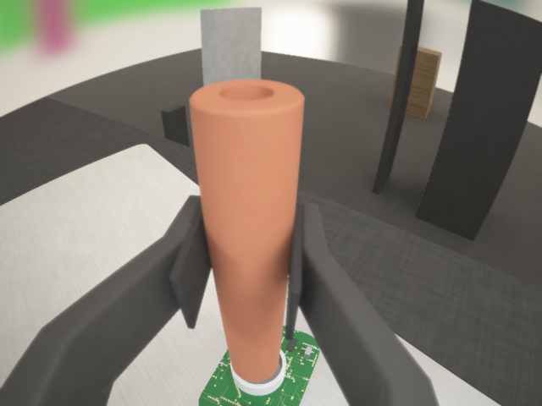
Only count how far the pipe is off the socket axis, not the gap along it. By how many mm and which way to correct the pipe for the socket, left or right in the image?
1.7 mm right

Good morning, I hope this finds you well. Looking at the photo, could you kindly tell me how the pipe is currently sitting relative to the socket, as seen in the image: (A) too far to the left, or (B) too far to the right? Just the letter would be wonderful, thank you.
A
